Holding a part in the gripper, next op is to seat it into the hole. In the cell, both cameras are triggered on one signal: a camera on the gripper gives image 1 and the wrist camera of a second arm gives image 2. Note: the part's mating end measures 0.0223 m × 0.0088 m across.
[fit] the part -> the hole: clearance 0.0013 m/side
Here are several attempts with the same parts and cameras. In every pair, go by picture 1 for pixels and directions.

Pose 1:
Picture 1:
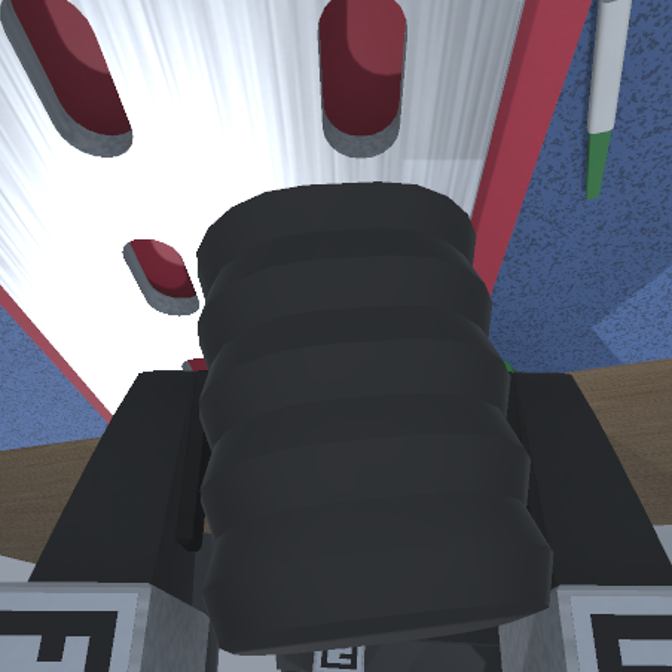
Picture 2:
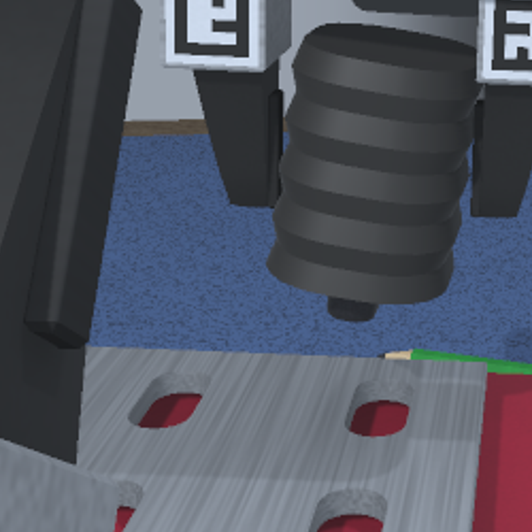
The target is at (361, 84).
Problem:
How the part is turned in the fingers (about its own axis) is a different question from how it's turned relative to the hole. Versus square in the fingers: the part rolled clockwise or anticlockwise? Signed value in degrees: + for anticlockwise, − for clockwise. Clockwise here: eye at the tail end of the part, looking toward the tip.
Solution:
-3

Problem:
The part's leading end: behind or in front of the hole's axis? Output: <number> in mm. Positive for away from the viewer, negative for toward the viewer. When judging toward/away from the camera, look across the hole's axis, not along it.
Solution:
5.4

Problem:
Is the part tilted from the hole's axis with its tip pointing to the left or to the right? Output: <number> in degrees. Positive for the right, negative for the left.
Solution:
-7

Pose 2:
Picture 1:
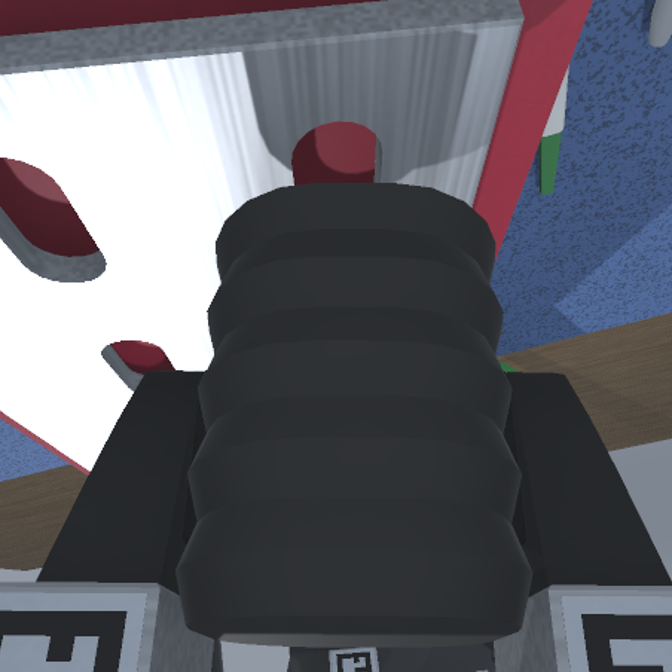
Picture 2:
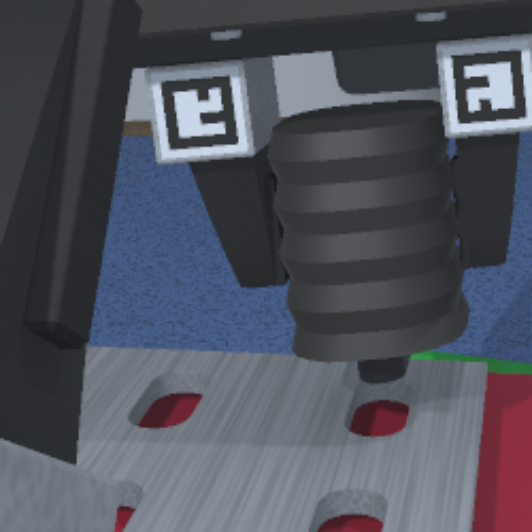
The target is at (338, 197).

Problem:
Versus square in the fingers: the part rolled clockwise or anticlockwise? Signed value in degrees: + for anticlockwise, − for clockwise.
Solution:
0

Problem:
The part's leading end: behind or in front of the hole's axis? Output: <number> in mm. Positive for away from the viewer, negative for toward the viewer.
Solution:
-0.3

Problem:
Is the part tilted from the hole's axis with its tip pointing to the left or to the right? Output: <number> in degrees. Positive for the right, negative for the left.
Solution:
8

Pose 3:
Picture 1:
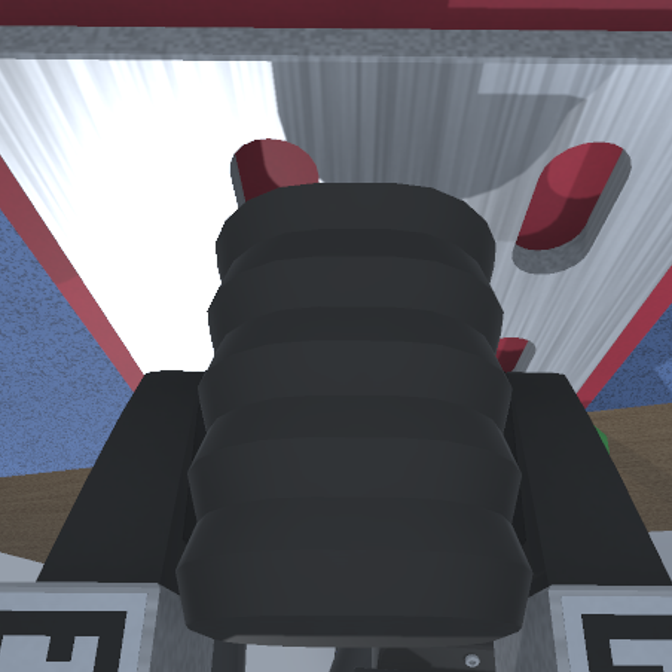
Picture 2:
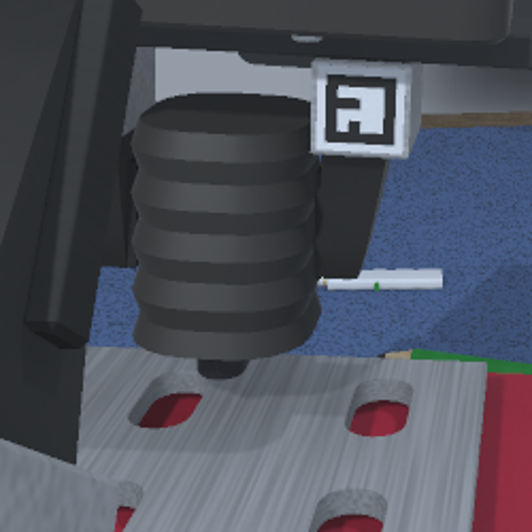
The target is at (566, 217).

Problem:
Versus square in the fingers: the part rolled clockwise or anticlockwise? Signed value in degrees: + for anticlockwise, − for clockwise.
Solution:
0

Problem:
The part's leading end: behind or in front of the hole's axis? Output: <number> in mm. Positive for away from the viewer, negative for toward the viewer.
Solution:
-8.7

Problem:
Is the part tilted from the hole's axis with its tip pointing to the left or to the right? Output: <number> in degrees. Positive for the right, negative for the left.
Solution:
-1

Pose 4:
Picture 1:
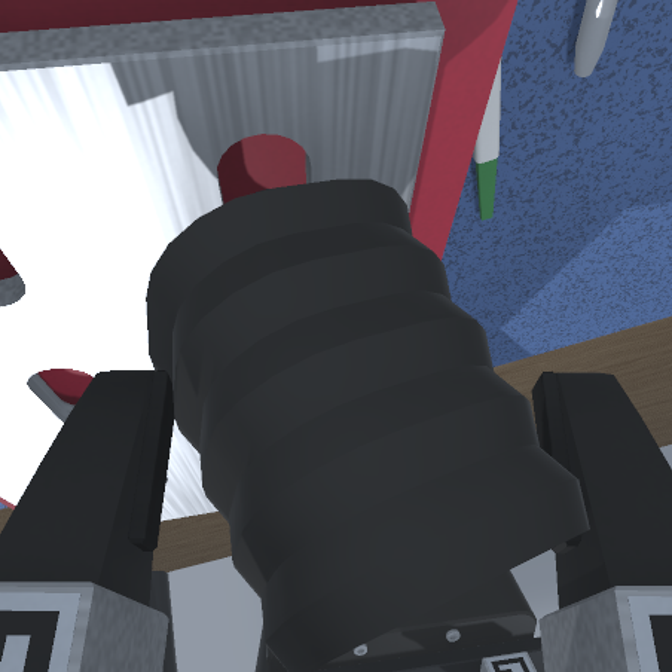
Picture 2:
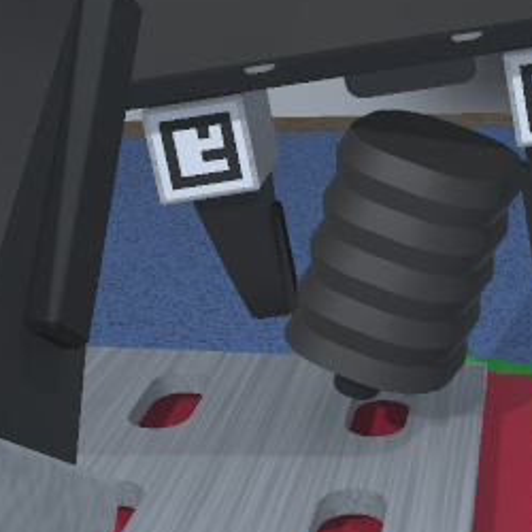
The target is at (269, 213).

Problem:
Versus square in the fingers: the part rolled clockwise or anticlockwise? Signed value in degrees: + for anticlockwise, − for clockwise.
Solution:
-17

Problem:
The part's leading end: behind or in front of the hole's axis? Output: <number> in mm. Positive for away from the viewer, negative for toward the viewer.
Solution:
-0.1

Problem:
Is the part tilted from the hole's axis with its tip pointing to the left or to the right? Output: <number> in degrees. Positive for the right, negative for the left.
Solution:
-15

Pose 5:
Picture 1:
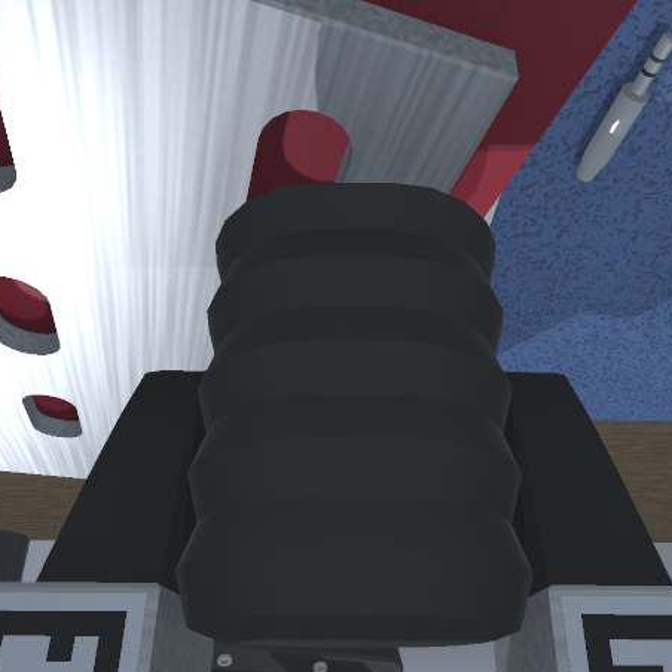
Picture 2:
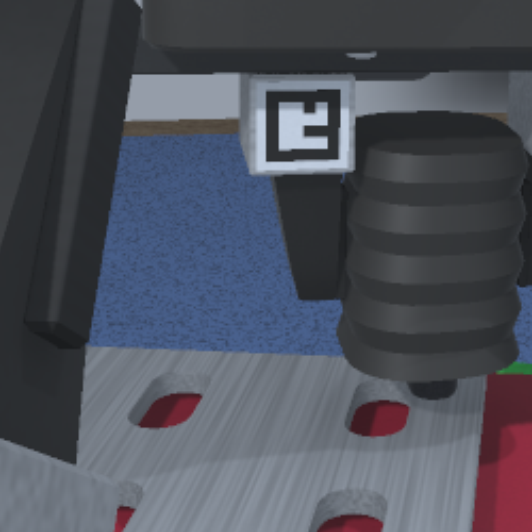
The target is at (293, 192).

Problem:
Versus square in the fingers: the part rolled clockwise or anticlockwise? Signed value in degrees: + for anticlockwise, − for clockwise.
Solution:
0

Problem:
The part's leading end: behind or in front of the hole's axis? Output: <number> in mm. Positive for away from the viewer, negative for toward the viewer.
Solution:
2.2

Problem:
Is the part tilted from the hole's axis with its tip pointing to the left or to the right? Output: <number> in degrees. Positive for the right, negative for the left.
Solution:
0

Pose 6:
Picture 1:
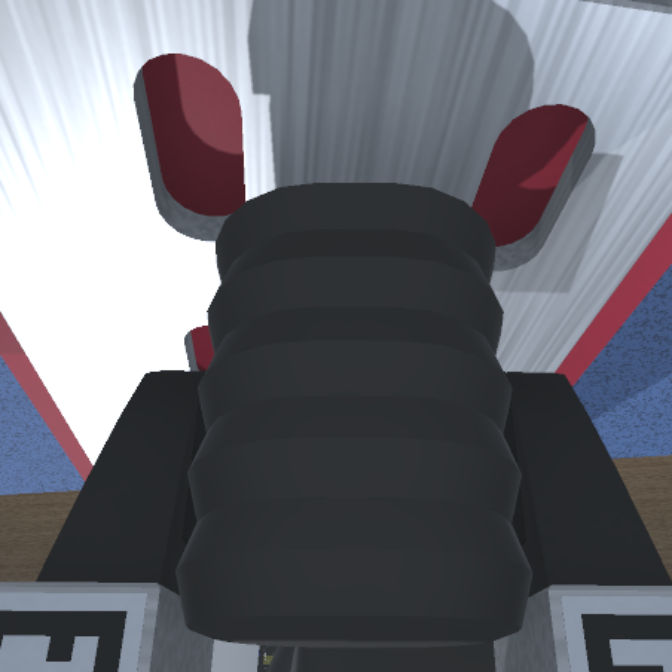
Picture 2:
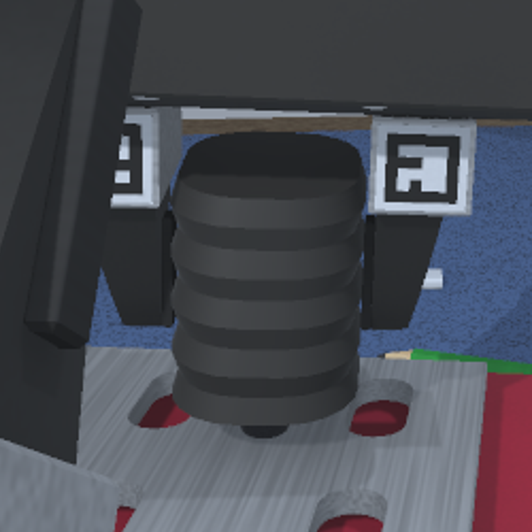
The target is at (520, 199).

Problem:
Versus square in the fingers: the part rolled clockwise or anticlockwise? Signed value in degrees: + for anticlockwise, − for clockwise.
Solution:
0

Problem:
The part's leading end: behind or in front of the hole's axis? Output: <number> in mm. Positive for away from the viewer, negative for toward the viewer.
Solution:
2.2
